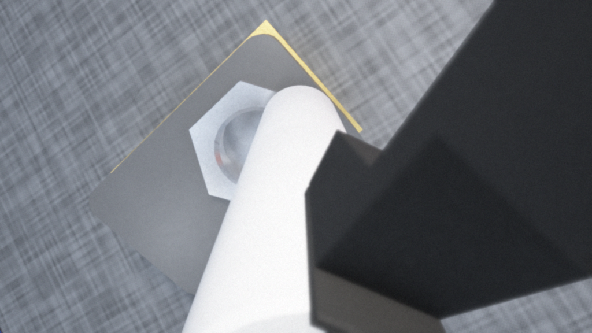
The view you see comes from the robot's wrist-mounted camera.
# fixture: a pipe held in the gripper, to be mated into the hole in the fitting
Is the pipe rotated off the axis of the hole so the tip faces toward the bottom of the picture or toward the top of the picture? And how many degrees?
Up, 1 degree
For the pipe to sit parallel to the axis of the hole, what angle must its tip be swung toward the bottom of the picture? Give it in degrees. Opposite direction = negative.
1
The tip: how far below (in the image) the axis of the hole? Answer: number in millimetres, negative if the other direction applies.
-13.4
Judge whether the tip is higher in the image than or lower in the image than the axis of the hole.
Higher
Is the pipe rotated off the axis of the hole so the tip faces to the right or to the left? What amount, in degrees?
Right, 2 degrees
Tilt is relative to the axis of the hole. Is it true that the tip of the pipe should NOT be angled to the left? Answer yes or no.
no
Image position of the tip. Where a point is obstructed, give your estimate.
[300, 123]
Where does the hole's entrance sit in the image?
[257, 149]
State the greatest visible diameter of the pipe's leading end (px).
76 px
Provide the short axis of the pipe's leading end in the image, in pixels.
74 px
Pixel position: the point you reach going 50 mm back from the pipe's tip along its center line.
[301, 160]
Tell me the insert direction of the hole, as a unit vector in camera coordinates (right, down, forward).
[-0.03, -0.31, 0.95]
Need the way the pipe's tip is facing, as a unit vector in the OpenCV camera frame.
[0.00, -0.32, 0.95]
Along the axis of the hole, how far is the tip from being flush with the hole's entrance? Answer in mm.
8.2 mm
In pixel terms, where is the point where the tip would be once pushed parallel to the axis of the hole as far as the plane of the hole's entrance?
[299, 119]
